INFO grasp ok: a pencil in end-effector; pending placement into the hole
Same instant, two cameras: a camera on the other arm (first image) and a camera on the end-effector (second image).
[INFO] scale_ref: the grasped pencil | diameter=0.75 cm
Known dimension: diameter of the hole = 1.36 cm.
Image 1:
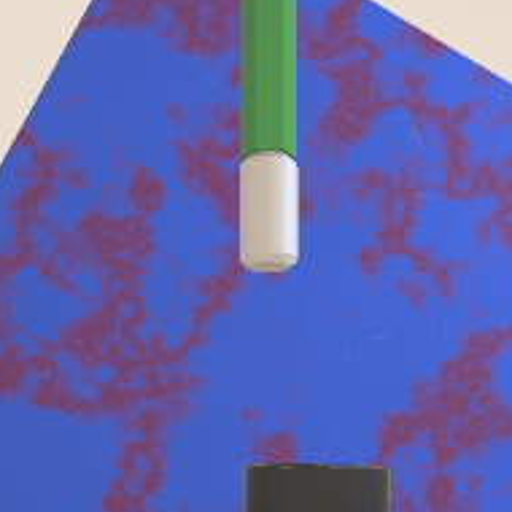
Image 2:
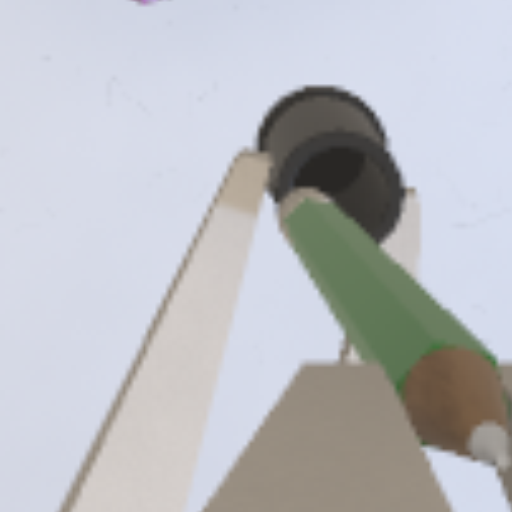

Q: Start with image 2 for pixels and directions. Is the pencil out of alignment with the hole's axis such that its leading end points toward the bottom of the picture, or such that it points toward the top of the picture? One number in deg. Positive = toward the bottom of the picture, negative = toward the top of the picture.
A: +6
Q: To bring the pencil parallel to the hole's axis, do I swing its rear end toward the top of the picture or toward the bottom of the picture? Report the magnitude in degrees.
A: down, 6°
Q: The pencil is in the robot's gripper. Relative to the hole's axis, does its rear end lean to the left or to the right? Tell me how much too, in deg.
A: right, 1°
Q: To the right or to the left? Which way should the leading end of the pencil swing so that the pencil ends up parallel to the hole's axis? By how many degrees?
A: right, 1°
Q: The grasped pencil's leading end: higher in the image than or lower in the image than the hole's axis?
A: higher
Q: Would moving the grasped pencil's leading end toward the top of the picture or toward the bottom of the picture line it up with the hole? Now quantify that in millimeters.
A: down, 1.8 mm
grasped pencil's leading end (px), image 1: [268, 267]
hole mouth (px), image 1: [316, 465]
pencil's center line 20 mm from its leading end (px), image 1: [268, 119]
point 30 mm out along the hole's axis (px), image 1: [320, 232]
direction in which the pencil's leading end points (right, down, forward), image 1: [-0.01, 0.99, -0.13]
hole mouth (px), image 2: [339, 195]
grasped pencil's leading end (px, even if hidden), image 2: [305, 216]
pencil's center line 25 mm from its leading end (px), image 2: [321, 235]
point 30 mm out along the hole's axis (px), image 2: [357, 237]
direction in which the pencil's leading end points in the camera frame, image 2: [-0.02, 0.04, 1.00]
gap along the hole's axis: 25.4 mm
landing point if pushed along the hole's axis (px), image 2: [295, 182]
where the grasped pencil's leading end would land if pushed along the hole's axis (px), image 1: [265, 464]
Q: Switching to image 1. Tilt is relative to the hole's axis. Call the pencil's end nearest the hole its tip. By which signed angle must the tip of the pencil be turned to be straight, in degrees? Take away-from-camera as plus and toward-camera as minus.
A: +6°
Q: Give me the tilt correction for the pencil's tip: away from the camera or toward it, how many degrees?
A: Away from the camera, 6°
